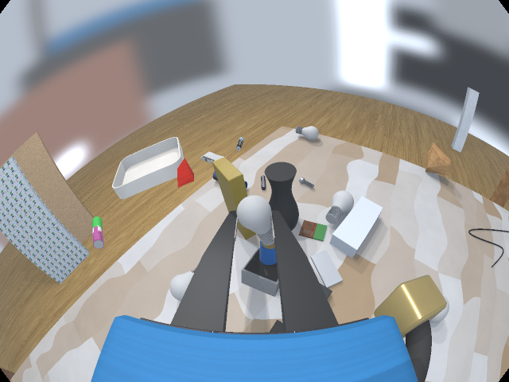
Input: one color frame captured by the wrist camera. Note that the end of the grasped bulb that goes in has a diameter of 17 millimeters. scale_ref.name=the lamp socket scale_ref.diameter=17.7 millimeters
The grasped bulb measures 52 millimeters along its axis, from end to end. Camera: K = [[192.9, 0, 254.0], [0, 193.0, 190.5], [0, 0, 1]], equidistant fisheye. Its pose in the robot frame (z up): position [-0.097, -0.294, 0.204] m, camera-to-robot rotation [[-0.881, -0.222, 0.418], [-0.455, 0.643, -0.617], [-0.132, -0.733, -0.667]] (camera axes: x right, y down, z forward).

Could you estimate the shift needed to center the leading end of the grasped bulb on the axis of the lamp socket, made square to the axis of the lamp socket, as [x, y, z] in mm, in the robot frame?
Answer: [0.0, -0.3, -0.1]
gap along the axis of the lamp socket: 5 mm
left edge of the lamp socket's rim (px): (261, 242)
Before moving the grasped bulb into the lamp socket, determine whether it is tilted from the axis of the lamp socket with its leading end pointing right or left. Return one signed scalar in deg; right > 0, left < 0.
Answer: +25.9
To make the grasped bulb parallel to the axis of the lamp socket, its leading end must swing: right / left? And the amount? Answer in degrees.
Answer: 25.9° left
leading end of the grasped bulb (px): (270, 239)
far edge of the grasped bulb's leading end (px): (270, 234)
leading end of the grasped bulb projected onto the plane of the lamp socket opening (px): (269, 243)
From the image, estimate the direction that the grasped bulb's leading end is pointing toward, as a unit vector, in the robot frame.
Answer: [-0.39, 0.06, -0.92]
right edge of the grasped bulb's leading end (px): (277, 237)
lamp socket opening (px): (269, 242)
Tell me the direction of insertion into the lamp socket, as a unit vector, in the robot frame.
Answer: [0.00, 0.28, -0.96]
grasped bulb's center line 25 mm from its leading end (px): (259, 221)
